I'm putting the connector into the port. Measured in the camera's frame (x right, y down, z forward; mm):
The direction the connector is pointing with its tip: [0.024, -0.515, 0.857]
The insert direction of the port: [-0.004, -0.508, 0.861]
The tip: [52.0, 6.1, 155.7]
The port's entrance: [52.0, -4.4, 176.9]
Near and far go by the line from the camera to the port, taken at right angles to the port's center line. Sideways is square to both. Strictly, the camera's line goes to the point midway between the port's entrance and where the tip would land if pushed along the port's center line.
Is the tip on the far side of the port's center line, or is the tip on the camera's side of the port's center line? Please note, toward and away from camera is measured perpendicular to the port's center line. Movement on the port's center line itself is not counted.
Camera's side

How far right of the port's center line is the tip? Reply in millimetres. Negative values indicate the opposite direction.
1

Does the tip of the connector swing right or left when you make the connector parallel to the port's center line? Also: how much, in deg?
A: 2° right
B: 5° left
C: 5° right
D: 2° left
D
